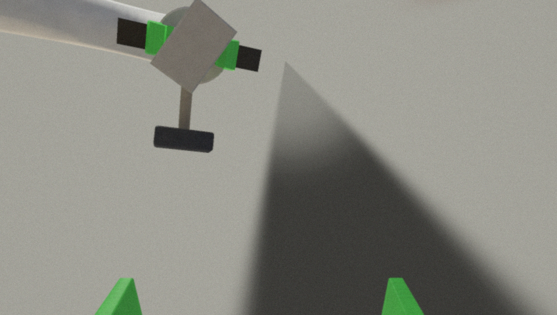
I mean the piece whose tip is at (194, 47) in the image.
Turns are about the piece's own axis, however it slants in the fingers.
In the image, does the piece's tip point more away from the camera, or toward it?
toward
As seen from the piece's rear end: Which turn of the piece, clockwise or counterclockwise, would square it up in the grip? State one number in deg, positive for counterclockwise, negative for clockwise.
-28
